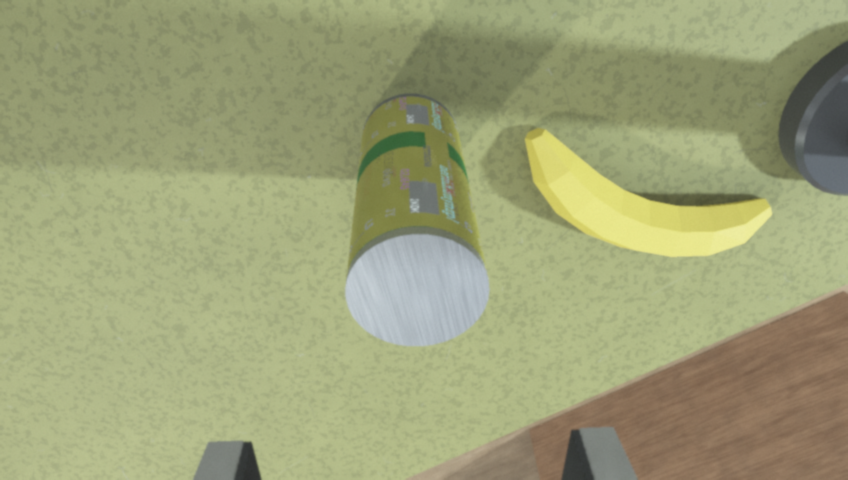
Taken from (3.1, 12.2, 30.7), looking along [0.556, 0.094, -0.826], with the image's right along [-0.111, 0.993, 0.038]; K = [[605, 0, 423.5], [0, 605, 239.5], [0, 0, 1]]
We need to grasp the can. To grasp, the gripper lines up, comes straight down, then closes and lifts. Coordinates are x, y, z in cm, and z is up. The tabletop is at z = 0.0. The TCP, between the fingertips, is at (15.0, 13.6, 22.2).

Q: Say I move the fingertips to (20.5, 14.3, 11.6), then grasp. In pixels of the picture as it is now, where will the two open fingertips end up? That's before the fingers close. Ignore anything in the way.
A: (330, 330) and (492, 325)

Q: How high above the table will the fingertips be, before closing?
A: 11.6 cm

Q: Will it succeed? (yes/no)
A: no

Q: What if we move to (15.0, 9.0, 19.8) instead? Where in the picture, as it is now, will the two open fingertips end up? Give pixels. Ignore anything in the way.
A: (92, 384) and (367, 374)

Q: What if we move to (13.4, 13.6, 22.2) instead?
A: (258, 427) and (581, 415)

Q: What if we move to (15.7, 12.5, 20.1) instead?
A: (233, 416) and (498, 407)
